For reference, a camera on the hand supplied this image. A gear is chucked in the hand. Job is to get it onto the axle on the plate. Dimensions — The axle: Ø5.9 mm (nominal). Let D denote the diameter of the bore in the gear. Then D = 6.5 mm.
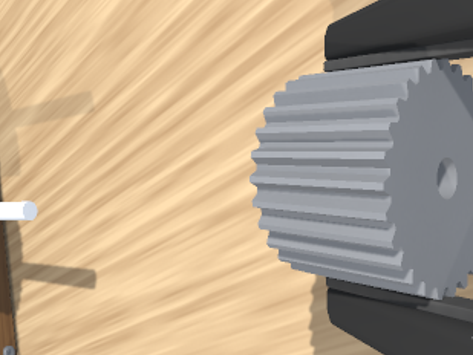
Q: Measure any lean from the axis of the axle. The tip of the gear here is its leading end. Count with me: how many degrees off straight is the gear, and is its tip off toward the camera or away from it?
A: 8.4 degrees, away from the camera.

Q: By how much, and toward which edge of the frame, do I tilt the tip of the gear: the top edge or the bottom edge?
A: 6.0° toward the bottom edge

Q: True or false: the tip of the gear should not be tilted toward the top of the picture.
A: True

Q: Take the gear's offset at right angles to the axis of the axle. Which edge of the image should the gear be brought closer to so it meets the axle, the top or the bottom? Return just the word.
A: bottom

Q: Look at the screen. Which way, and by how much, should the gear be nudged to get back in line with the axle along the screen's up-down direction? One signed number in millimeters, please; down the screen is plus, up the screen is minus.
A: +6.2 mm

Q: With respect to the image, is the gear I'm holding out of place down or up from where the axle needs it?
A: up
